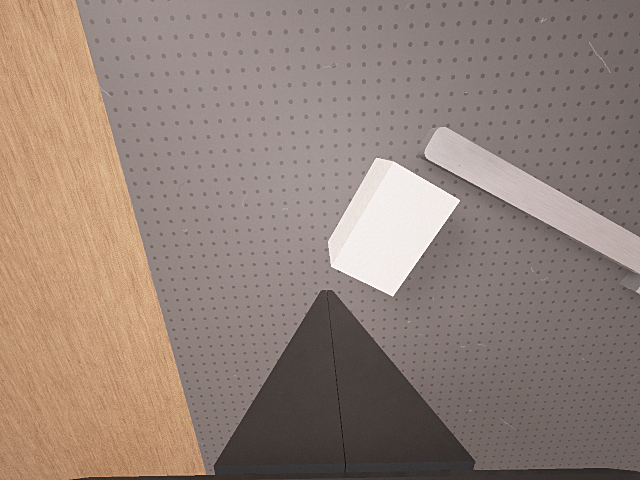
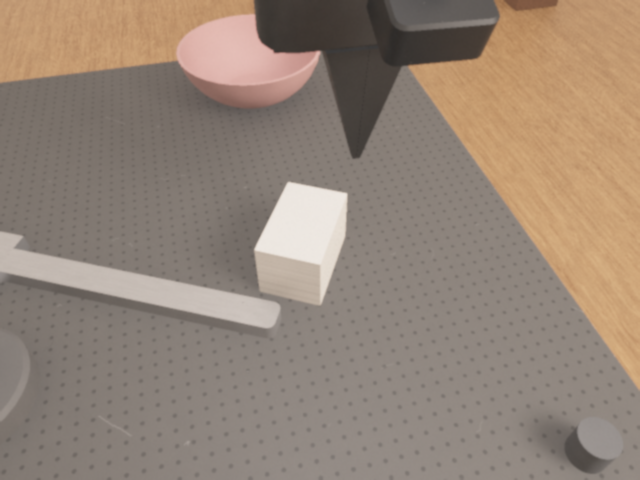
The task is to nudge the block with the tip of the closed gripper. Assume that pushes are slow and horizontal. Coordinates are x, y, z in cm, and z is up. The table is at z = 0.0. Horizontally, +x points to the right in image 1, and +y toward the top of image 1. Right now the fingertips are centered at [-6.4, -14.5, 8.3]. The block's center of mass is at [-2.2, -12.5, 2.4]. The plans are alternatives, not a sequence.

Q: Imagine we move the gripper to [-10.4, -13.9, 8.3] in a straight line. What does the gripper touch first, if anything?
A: Nothing

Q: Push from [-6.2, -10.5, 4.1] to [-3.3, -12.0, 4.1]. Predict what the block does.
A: It slides along with almost no turn.

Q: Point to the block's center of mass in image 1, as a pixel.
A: [384, 224]
